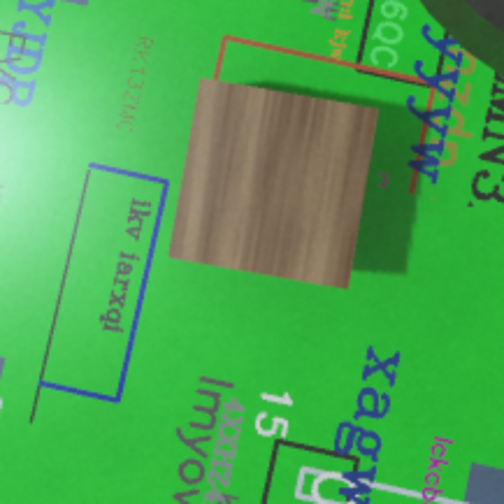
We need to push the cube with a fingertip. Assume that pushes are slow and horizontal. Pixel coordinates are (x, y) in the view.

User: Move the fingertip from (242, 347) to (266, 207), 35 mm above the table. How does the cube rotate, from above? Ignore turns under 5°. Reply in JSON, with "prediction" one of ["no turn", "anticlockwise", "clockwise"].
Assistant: {"prediction": "no turn"}
